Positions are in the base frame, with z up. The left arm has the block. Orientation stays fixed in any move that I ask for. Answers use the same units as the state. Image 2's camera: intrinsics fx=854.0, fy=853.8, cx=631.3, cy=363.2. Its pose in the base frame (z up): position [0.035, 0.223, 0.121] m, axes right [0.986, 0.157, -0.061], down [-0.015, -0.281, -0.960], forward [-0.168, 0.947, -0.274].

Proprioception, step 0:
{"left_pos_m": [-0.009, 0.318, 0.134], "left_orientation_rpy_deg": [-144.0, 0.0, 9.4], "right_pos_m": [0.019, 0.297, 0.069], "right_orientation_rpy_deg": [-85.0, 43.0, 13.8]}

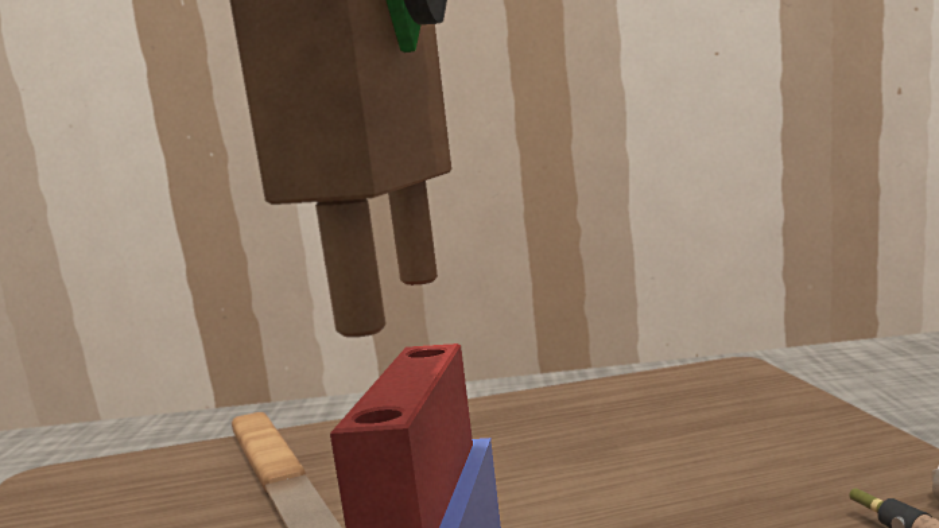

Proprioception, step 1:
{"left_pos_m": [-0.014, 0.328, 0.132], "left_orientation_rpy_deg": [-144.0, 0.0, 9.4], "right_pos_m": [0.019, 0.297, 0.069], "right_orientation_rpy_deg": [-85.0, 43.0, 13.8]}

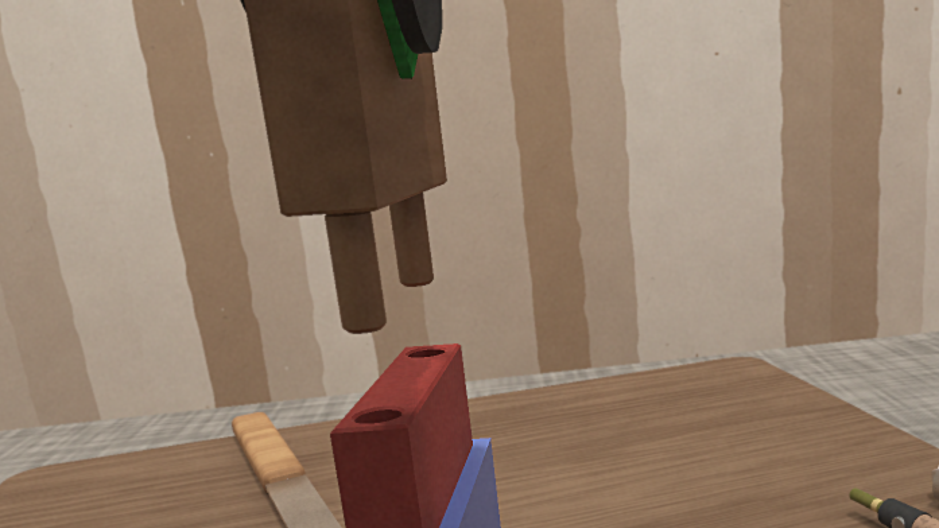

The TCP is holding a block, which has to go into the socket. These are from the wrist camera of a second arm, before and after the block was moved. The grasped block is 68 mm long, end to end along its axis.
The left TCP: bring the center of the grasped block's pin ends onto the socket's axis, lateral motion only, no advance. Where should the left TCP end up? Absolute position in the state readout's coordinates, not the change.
[-0.014, 0.328, 0.132]
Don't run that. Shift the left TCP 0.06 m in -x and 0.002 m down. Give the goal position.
[-0.074, 0.328, 0.130]
